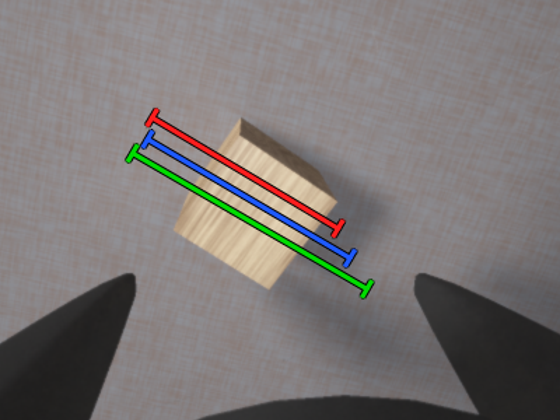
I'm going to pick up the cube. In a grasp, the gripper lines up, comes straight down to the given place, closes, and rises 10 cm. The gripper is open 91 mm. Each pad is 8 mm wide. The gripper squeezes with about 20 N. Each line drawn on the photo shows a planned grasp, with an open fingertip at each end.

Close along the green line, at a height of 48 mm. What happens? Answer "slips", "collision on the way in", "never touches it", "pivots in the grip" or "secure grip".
never touches it
